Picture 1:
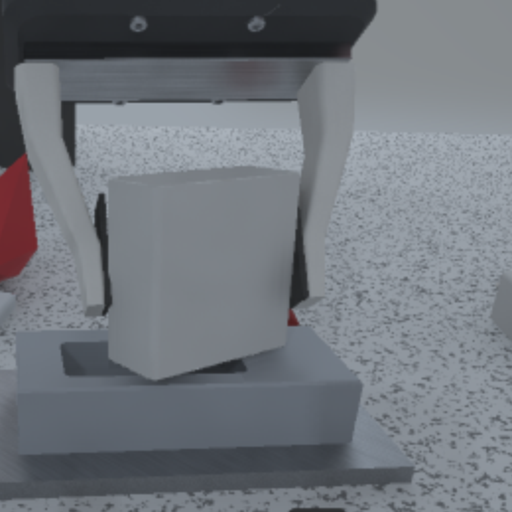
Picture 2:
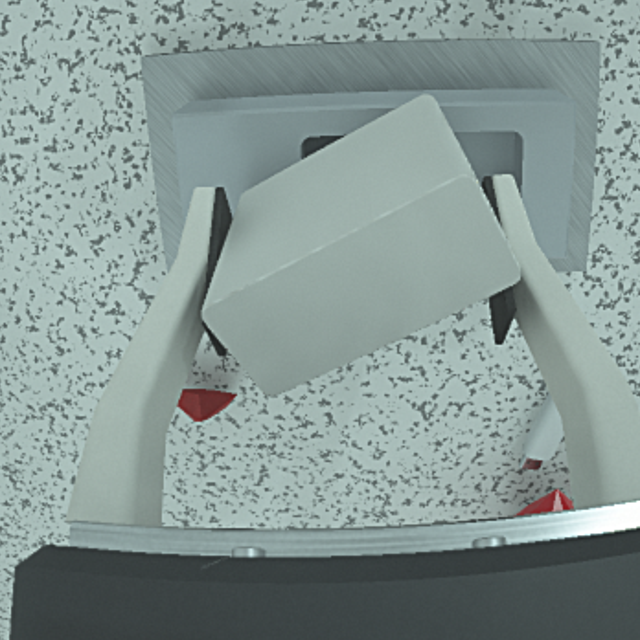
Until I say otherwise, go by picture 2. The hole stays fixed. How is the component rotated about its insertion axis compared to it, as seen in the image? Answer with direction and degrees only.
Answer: counterclockwise 27 degrees

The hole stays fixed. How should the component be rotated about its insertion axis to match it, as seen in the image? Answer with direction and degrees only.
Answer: clockwise 27 degrees

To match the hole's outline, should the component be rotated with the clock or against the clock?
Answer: with

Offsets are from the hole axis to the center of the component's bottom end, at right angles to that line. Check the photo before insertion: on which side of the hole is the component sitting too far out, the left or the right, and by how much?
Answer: The left, 14.3 mm

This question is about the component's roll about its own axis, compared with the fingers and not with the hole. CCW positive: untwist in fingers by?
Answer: -27°

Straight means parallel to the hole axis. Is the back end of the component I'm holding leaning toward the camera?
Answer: No.

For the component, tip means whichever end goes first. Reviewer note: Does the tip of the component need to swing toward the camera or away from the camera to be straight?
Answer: The tip needs to swing 5° away from the camera.

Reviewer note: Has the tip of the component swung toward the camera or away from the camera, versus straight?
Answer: The tip has swung 5° toward the camera.
